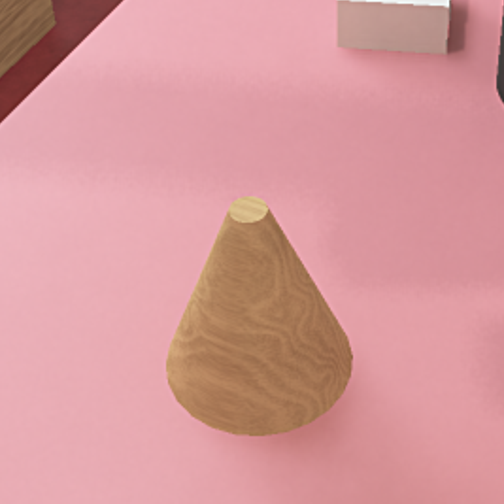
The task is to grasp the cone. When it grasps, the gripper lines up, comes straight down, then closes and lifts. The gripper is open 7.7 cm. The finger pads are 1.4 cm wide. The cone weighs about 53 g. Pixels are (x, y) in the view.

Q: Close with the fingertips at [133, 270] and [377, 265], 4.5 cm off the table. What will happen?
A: It's held firmly, and lifts cleanly.
